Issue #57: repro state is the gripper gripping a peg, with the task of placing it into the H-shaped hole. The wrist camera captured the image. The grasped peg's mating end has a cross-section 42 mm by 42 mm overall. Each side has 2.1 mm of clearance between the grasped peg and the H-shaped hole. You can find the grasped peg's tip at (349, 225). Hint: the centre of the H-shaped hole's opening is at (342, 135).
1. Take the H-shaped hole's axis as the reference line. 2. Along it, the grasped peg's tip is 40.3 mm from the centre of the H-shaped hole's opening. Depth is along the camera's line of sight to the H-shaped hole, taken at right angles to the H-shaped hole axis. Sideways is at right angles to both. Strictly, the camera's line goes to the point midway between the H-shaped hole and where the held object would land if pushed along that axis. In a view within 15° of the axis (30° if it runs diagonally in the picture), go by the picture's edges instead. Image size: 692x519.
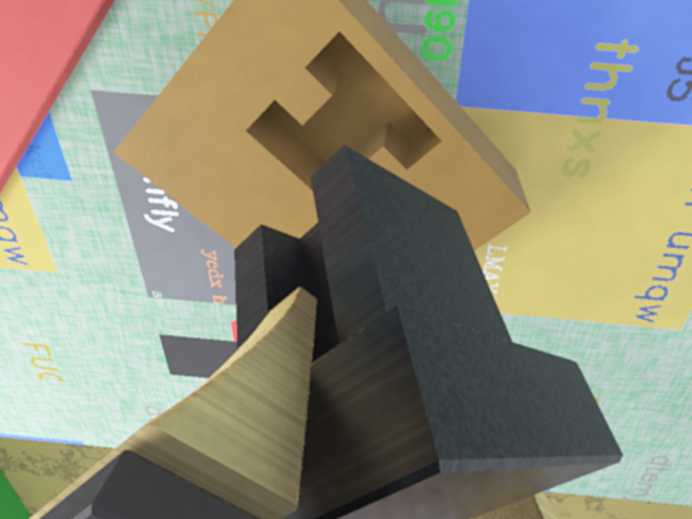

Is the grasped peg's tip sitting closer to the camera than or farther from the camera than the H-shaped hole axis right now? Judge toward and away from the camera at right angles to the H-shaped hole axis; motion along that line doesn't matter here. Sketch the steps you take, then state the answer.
Tip at (349, 225), H-shaped hole at (342, 135)
Gap along the axis ≈ 40.3 mm
Pushed straight in, it lands at (368, 162)
Its miss has a component of 15.9 px farther from the camera
Scale that way ≈ 2.74 px/mm
Offset = 15.9 / 2.74 = 5.8 mm
Final answer: Farther

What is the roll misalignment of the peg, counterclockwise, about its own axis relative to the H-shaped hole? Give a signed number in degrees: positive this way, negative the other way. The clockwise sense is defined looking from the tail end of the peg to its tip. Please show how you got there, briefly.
Across its tip, its midline runs from (303, 265) to (403, 181)
Matched to the H-shaped hole, that would run from (301, 264) to (404, 182)
So it's rolled about 2° counterclockwise
Final answer: +2

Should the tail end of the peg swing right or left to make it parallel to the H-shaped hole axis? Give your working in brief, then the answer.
Tip at (349, 225)
50 mm back along its center line: (393, 419)
If it were straight, that would be at (305, 380)
The difference has a component of 105.1 px right
At about 5.31 px/mm, that's 105.1 / 5.31 = 19.8 mm
Its tail end leans asin(19.8 / 50) = 23° that way, so its tip points left
Final answer: Left

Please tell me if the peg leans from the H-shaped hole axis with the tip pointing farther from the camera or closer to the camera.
Closer

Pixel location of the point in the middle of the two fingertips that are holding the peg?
(407, 387)

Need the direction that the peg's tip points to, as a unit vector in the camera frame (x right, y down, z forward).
[-0.24, -0.75, 0.61]

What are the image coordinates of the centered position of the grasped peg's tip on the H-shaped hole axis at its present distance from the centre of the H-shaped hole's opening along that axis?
(316, 194)
